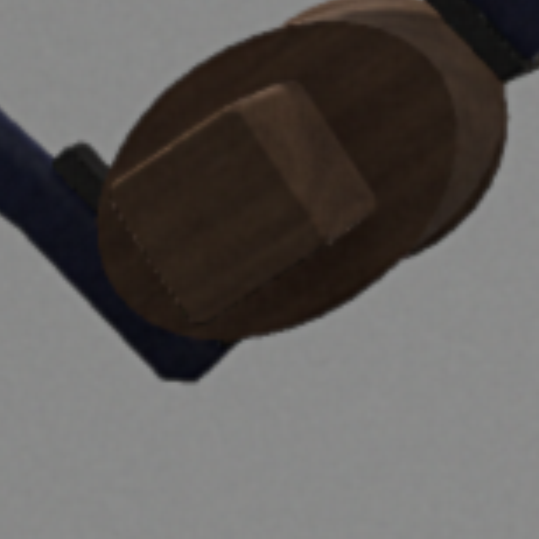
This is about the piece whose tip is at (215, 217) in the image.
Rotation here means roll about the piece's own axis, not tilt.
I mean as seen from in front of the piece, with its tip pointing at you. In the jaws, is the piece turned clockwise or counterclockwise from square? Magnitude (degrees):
clockwise, 10°

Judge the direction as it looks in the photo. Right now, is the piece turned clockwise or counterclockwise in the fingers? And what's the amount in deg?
clockwise, 10°

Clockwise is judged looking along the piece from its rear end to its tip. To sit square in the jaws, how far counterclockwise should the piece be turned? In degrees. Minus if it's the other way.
-10

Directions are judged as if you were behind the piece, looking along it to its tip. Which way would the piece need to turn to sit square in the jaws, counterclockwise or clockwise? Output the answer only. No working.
clockwise

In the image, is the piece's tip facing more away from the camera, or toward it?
toward
